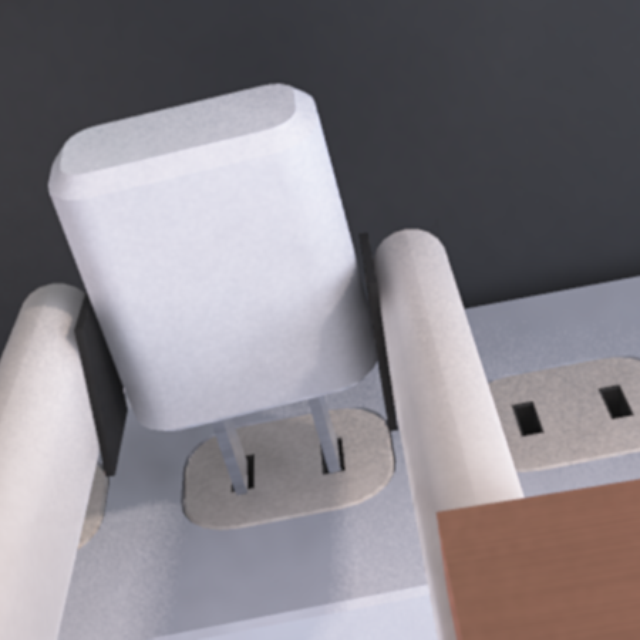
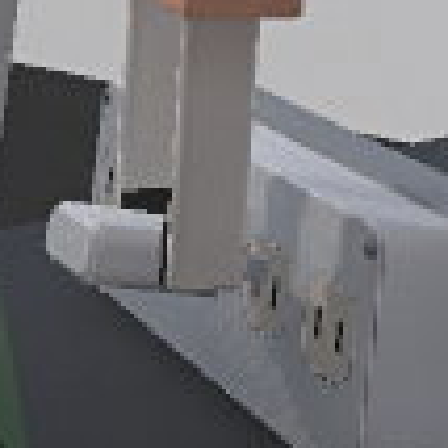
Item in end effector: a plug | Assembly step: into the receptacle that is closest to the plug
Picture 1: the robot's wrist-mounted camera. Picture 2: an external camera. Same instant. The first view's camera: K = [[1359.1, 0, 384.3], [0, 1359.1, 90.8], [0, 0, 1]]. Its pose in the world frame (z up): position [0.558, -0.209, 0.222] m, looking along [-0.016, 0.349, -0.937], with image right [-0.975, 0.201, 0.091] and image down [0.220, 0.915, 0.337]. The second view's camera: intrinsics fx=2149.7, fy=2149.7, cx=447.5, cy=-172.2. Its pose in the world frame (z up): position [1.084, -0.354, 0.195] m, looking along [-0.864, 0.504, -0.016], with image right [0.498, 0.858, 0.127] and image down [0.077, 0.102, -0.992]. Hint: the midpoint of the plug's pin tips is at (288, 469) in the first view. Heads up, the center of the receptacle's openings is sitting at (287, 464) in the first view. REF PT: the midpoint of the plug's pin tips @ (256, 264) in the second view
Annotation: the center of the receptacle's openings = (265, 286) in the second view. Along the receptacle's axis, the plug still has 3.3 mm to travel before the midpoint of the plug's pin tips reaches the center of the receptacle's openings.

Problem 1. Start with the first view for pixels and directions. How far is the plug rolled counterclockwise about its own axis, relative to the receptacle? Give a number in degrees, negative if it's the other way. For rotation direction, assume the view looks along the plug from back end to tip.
0

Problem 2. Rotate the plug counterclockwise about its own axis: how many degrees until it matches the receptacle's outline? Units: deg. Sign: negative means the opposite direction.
0

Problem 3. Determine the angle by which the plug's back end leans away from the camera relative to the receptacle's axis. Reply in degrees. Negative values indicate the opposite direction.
-6

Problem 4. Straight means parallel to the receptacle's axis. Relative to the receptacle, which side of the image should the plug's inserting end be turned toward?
Left

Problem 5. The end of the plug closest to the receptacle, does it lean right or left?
It leans right.

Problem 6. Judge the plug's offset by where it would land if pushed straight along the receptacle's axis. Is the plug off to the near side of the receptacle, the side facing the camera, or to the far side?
near
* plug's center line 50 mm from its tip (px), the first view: (187, 156)
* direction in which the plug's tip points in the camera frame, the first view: [0.21, 0.87, 0.46]
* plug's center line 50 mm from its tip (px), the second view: (82, 242)
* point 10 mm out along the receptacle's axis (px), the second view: (230, 286)
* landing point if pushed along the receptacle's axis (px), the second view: (267, 264)
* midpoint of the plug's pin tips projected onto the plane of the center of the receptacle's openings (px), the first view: (292, 488)
